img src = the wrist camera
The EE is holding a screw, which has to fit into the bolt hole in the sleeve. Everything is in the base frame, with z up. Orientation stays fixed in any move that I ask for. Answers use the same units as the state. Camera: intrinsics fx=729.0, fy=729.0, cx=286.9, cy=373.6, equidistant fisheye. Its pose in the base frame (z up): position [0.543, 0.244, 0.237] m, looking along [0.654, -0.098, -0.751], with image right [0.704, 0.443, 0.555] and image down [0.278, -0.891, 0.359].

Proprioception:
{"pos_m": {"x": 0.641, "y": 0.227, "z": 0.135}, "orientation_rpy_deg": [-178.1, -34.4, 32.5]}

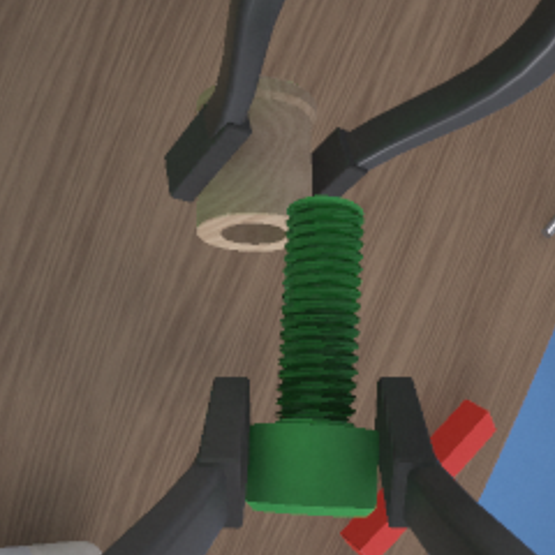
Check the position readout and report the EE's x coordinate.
0.641
